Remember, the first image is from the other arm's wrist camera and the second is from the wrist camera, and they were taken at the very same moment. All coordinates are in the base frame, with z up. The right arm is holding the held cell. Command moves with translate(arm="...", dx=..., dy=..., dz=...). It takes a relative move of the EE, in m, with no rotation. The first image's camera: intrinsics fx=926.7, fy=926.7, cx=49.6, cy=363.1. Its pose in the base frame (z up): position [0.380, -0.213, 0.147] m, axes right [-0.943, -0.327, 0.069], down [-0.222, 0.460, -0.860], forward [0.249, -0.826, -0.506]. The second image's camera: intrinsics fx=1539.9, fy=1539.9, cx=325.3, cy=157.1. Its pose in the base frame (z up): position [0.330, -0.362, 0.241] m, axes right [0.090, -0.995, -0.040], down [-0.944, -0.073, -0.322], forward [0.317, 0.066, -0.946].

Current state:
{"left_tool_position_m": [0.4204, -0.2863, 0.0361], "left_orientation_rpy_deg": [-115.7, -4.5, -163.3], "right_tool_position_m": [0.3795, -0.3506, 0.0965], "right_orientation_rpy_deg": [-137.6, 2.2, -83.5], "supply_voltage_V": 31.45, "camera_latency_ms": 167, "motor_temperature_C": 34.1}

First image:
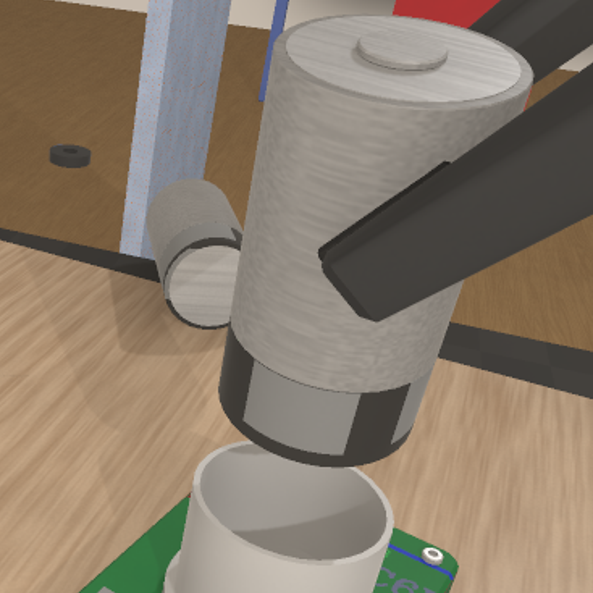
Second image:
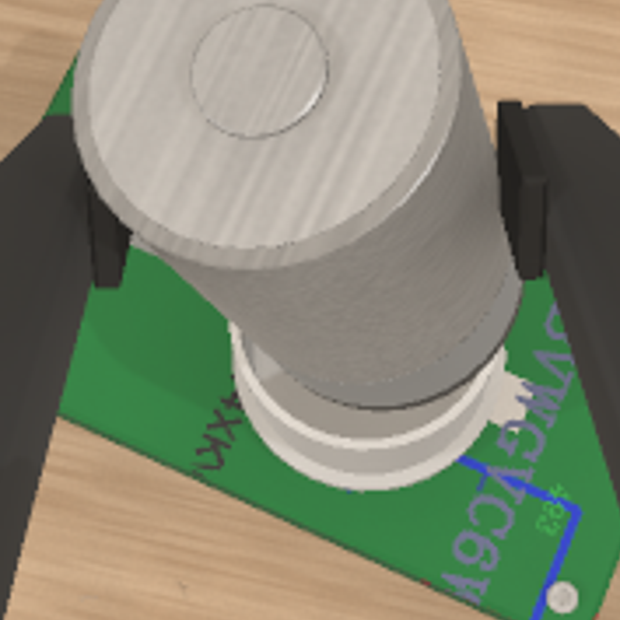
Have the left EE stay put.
translate(arm="left", dx=0.0000, dy=0.0000, dz=0.0000)
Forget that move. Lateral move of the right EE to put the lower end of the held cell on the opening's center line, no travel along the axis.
translate(arm="right", dx=-0.0004, dy=0.0026, dz=0.0000)
